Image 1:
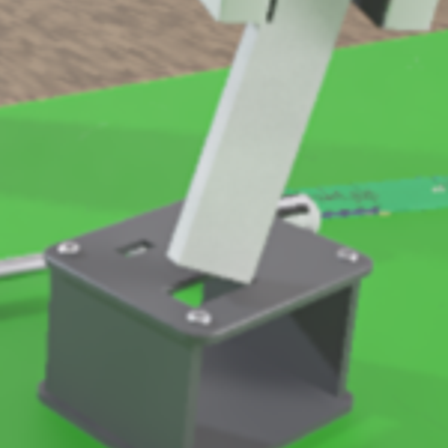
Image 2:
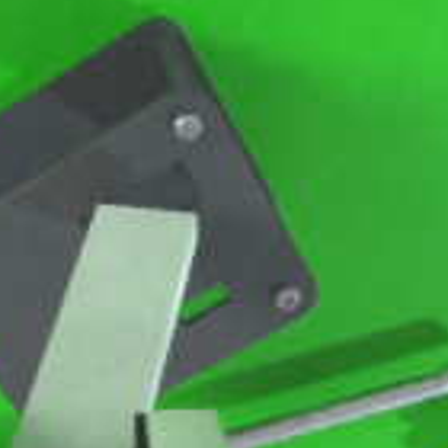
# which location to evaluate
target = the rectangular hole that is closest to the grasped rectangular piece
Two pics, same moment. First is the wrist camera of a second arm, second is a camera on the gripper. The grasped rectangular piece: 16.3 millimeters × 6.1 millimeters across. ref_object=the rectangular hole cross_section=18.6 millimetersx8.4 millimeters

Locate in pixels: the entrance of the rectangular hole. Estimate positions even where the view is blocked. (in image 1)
(210, 284)

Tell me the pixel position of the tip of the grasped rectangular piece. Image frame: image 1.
(208, 269)

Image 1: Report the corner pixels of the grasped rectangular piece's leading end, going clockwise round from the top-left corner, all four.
(167, 255), (238, 274), (249, 283), (177, 263)

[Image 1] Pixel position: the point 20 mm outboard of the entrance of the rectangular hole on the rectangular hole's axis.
(218, 195)

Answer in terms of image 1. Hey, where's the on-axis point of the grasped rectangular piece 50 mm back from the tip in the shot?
(289, 36)

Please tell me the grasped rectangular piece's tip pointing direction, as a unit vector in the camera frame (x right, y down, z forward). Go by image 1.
[-0.30, 0.94, 0.14]

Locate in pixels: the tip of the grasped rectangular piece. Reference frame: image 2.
(147, 224)

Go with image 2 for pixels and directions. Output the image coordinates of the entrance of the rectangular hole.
(143, 210)

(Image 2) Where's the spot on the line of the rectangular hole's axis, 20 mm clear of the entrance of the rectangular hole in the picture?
(160, 267)

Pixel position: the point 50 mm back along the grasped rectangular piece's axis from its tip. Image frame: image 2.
(82, 435)

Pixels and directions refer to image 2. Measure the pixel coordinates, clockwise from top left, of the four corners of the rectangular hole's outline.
(82, 220), (180, 161), (204, 201), (107, 258)

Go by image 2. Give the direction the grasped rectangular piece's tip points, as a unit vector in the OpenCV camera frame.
[0.22, -0.72, 0.65]

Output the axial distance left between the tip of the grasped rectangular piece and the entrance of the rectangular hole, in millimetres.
3.2 mm

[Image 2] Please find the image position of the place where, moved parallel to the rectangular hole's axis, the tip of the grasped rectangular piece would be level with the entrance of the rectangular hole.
(144, 215)

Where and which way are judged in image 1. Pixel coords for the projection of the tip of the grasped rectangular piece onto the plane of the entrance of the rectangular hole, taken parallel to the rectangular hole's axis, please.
(207, 282)

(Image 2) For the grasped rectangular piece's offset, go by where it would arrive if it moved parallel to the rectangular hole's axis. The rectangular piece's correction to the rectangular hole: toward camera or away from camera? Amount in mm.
Toward camera, 0.9 mm.

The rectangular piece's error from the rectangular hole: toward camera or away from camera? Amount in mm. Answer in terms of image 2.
Away from camera, 0.9 mm.

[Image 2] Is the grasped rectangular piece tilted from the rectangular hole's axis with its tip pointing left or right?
Right

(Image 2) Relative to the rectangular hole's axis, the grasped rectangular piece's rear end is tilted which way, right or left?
Left

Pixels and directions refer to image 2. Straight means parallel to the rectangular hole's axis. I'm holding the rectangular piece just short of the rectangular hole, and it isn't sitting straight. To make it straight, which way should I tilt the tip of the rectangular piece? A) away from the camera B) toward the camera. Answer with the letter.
A

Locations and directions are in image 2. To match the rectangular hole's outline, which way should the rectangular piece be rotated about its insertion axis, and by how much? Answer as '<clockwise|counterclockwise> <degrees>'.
counterclockwise 30

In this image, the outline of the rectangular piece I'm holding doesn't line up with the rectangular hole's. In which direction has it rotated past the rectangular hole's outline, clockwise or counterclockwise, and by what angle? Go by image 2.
Clockwise, 30°.

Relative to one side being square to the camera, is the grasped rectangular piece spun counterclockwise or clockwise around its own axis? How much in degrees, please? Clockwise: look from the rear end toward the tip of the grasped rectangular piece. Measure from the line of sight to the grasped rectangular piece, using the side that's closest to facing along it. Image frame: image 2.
Counterclockwise, 14°

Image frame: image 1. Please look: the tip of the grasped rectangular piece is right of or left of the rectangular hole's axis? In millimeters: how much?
Left, 0.6 mm
